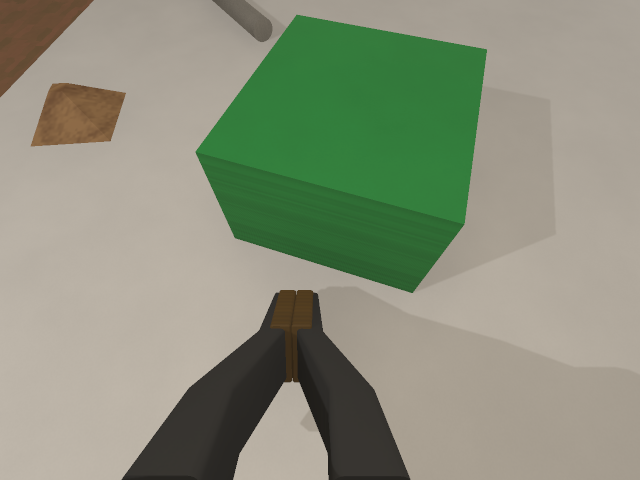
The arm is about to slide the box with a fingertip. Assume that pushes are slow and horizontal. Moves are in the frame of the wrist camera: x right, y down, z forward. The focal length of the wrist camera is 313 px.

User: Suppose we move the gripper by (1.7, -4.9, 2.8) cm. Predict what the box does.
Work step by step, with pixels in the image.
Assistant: The push goes from (296, 315) to (332, 214).
In the image, it goes mostly up.
The center of mass is at (352, 149). Projected to the push's height, it's at (349, 177).
The push's line passes through the center of mass.
Pushing up, through the center of mass, slides it with almost no turn.
Answer: It slides along with almost no turn.
